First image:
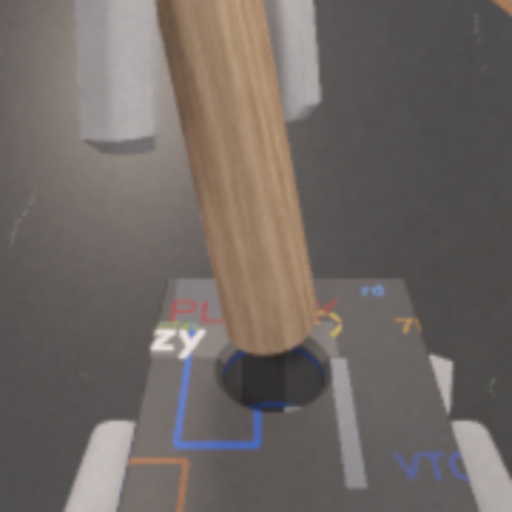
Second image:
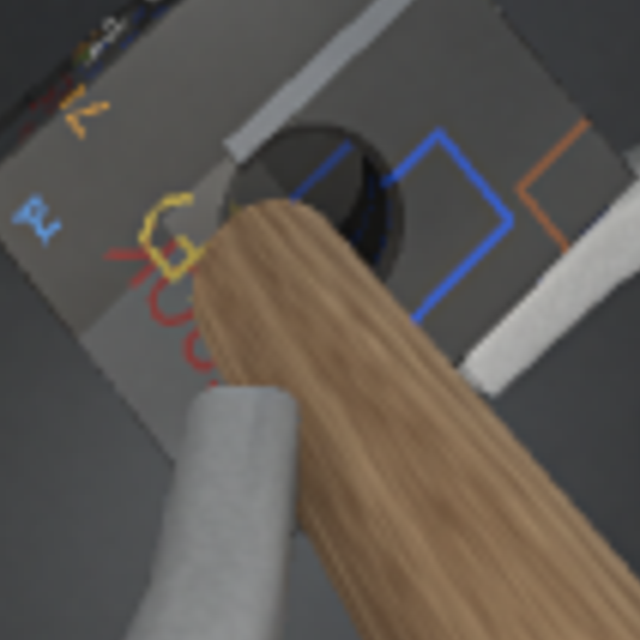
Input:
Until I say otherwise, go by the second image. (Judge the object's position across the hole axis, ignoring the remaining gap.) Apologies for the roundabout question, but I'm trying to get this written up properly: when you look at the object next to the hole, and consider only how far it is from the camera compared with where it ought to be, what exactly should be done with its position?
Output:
Move it closer to the camera
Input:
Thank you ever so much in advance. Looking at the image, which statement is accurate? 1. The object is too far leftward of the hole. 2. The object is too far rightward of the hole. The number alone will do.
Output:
1
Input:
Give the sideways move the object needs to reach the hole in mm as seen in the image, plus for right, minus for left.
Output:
+5.5 mm
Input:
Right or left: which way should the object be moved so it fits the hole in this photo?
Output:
right
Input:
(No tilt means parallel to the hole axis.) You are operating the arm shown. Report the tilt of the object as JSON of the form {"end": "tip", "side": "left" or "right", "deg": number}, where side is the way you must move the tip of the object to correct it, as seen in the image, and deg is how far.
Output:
{"end": "tip", "side": "right", "deg": 9}
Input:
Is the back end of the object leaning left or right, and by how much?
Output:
Right, 9°
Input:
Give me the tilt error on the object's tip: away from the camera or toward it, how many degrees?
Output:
Toward the camera, 7°
